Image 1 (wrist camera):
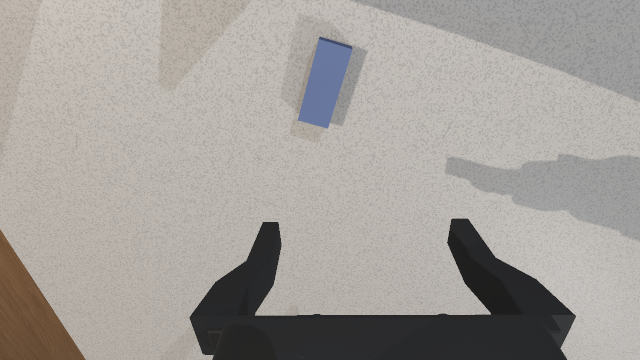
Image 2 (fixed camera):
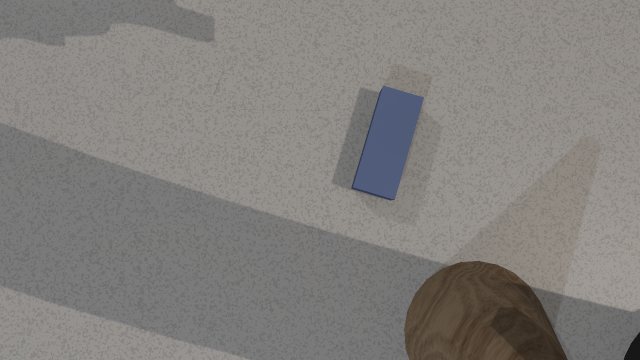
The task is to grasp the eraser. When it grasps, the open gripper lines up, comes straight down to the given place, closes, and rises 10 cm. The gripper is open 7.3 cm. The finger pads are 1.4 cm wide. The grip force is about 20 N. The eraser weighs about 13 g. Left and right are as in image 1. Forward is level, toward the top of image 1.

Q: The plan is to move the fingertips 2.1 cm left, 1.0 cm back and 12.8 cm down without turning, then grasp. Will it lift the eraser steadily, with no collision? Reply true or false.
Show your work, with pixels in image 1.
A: Open fingertips: (276, 138) and (370, 135)
Their height above the table: 0.4 cm
Way in: clear.
Between the pads: nothing. They close 0.3 cm to the side of it.
Answer: false

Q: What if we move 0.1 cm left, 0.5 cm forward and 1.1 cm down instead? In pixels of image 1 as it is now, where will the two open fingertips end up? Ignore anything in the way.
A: (280, 210) and (441, 207)

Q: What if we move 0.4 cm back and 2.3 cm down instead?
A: (286, 211) and (434, 208)
